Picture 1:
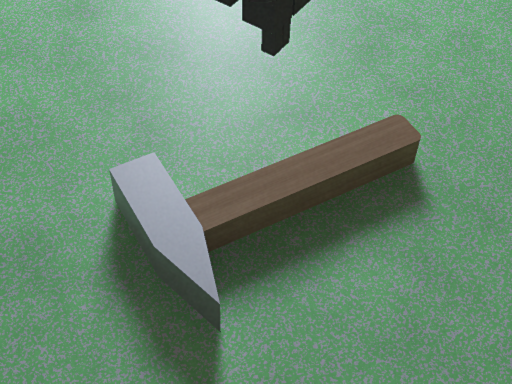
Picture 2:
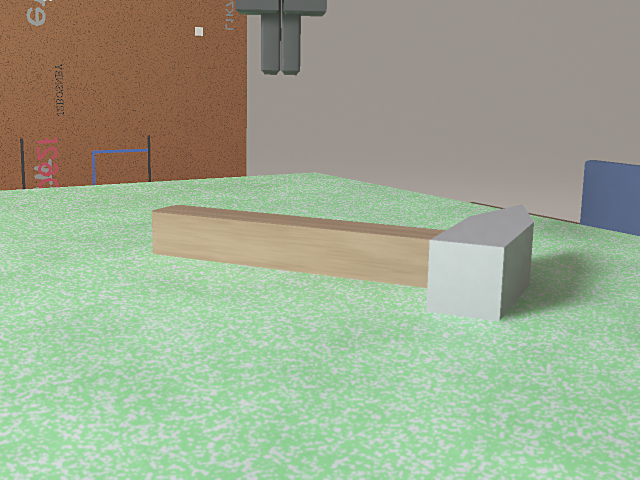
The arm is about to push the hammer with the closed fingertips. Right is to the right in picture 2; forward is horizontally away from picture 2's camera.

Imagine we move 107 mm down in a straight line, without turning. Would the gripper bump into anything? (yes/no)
yes
